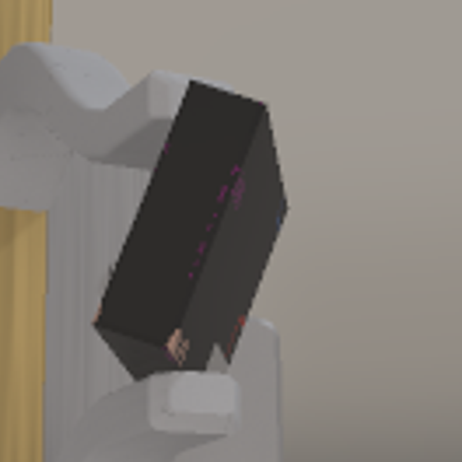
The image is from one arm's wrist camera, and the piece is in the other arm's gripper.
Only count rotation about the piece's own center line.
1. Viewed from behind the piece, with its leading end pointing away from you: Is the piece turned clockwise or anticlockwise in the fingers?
anticlockwise
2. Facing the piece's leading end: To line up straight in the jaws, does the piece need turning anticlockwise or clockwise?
anticlockwise
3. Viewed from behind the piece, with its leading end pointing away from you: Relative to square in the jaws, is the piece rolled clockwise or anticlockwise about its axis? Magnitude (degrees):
anticlockwise, 21 degrees
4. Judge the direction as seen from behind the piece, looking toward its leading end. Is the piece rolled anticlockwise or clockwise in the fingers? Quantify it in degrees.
anticlockwise, 21 degrees
